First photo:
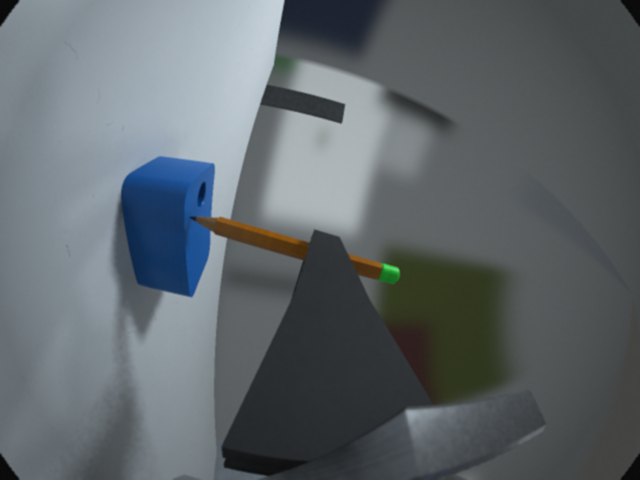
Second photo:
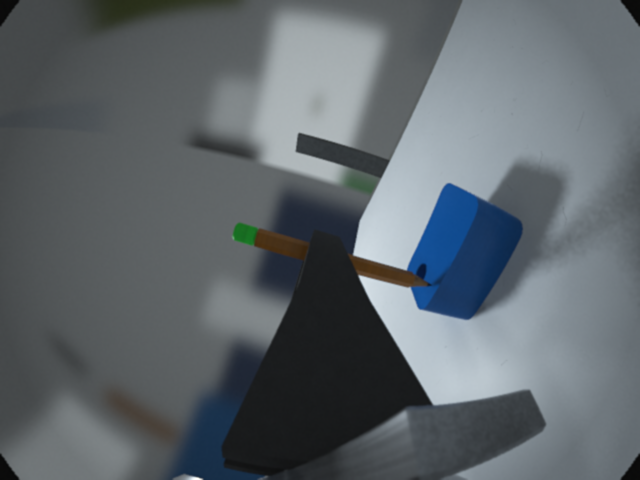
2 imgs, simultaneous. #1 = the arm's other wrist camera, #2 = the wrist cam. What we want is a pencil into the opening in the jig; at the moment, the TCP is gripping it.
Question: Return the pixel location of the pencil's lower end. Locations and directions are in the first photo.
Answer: [190, 217]
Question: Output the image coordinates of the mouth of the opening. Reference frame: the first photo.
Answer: [201, 195]
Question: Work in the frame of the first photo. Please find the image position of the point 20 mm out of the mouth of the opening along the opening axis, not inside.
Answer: [234, 200]
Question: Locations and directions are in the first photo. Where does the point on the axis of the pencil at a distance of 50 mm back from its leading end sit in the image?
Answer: [282, 244]
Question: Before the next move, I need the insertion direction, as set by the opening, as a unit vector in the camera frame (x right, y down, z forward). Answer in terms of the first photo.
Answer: [-0.96, -0.17, -0.24]
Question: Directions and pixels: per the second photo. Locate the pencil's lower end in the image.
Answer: [431, 285]
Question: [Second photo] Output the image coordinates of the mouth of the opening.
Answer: [420, 273]
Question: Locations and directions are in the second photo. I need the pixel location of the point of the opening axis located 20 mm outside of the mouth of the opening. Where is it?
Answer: [394, 265]
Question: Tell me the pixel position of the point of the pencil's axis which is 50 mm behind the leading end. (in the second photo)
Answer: [356, 265]
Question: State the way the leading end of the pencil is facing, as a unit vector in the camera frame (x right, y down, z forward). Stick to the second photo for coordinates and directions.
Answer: [0.95, 0.28, 0.15]
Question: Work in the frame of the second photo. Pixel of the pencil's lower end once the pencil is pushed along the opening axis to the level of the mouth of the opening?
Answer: [431, 285]
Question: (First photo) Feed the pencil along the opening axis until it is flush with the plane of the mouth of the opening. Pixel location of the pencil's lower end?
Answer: [189, 217]
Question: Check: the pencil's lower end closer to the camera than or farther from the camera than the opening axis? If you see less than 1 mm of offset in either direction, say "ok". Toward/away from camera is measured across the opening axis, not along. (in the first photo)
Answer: closer
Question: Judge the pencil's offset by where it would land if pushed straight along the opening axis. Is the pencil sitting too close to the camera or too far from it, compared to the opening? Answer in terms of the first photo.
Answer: Too close
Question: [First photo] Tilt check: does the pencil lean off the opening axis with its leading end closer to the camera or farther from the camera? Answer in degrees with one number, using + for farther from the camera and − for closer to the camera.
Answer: +5
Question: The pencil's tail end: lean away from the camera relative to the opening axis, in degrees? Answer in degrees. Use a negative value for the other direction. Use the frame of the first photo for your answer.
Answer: -5
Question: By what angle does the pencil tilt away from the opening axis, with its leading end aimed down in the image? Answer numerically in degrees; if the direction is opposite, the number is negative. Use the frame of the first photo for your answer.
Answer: -6
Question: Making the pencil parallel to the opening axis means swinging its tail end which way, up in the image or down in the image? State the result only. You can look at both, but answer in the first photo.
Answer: up
